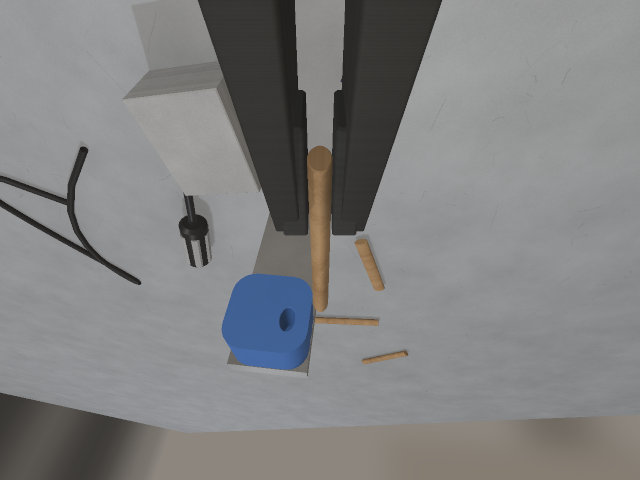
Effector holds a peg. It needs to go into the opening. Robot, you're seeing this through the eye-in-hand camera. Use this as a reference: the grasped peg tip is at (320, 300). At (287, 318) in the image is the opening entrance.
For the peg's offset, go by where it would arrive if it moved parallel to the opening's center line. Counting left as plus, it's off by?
-15.4 mm
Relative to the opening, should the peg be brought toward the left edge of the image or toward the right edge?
It should be brought toward the left edge.
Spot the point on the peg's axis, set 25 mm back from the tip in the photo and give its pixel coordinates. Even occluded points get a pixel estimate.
(320, 269)
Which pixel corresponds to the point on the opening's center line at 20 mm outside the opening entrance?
(283, 297)
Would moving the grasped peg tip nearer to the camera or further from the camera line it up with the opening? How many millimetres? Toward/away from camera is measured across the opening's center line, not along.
nearer, 1.9 mm
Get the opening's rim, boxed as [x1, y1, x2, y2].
[279, 307, 295, 330]
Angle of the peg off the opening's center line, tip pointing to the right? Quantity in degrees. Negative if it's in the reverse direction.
0
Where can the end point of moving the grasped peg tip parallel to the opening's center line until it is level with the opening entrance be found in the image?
(320, 311)
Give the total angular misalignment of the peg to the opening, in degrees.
0 deg
